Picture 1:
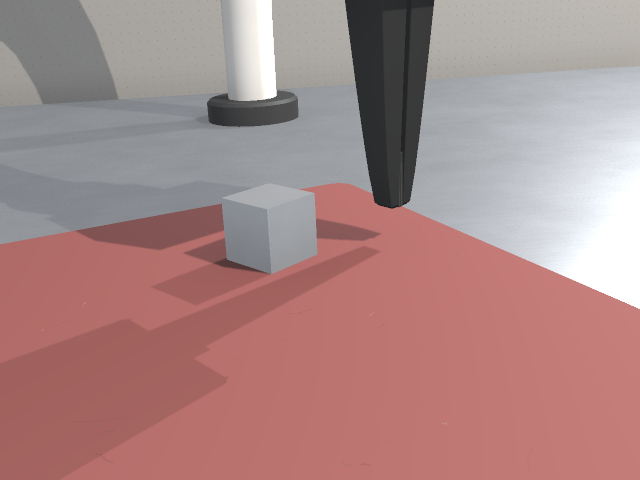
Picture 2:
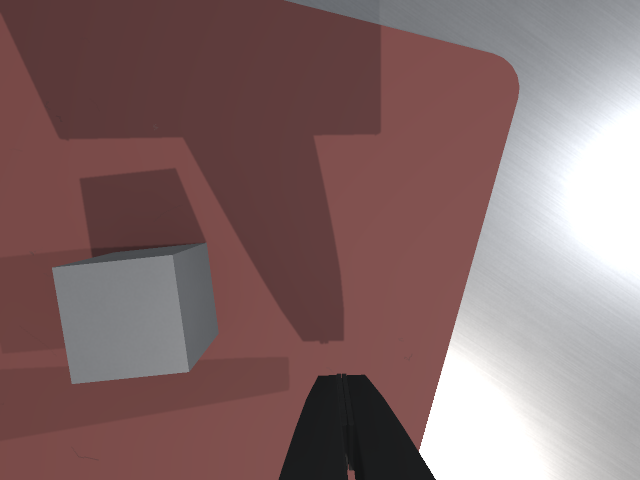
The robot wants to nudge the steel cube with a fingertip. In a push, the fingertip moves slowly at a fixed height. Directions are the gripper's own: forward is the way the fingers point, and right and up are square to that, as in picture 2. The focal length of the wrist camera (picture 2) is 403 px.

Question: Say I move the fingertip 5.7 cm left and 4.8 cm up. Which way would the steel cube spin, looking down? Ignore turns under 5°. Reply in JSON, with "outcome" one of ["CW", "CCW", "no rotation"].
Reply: {"outcome": "CCW"}

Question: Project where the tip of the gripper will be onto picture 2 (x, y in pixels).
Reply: (146, 238)

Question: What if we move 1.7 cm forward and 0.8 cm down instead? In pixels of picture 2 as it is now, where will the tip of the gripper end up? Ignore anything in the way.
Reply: (339, 391)

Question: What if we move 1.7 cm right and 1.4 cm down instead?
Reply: (398, 434)

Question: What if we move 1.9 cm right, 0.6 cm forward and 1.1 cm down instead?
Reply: (401, 412)
